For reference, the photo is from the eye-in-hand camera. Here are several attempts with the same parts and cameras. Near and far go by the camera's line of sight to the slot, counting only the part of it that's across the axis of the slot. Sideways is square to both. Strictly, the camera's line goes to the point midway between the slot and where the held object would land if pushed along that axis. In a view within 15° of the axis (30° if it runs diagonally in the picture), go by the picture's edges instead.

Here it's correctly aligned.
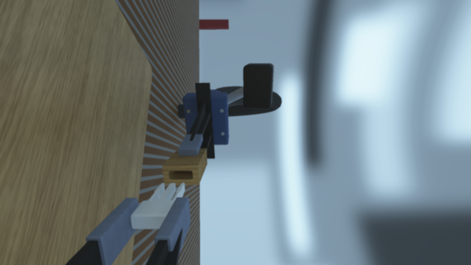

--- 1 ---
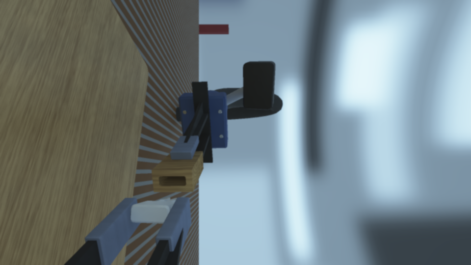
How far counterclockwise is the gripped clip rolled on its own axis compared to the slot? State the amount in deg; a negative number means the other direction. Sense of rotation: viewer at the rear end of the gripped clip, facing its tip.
0

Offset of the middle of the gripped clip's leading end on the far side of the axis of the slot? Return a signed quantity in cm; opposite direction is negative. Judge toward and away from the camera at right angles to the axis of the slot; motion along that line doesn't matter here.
1.00

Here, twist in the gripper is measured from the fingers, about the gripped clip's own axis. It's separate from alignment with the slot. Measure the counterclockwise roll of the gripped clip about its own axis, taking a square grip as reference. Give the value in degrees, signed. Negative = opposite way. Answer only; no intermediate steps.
-1

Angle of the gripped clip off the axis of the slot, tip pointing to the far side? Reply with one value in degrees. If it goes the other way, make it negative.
15
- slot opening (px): (172,181)
